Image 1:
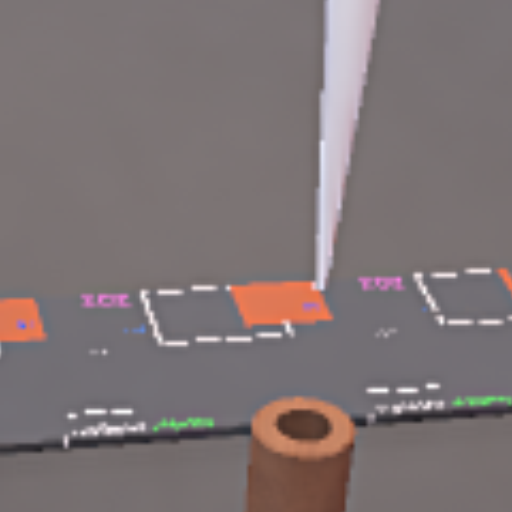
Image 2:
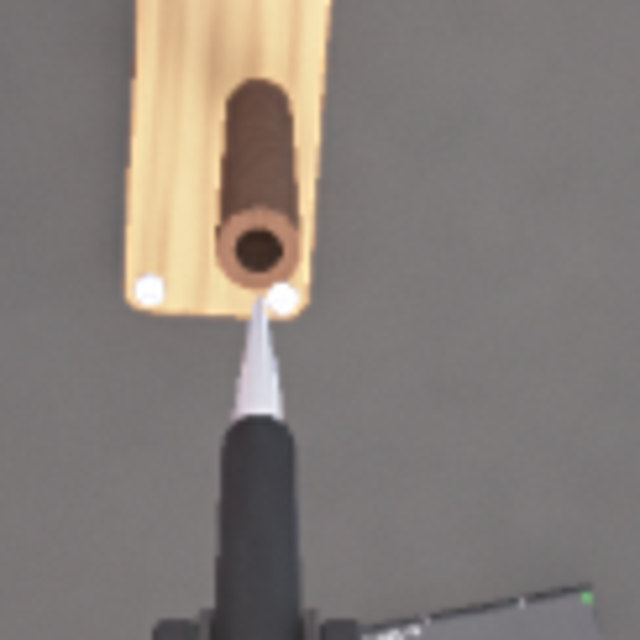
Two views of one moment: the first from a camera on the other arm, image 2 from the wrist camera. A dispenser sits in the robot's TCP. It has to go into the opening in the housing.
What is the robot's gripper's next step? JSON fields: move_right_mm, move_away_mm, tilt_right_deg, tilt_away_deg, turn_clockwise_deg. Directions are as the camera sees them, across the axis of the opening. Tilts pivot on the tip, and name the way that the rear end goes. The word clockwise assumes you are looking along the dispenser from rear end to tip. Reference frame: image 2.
{"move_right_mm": 0.0, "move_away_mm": 0.0, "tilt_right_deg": 0, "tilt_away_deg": 0, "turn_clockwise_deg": 0}
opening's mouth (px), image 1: (304, 425)
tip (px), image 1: (320, 287)
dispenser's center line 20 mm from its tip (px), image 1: (337, 135)
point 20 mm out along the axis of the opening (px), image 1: (319, 292)
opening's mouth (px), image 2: (258, 250)
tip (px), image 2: (258, 299)
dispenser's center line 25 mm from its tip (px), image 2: (258, 370)
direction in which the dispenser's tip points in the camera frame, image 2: [0.00, -0.25, 0.97]
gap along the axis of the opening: 20.7 mm
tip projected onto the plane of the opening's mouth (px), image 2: (258, 250)
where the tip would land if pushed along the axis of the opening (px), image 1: (304, 425)
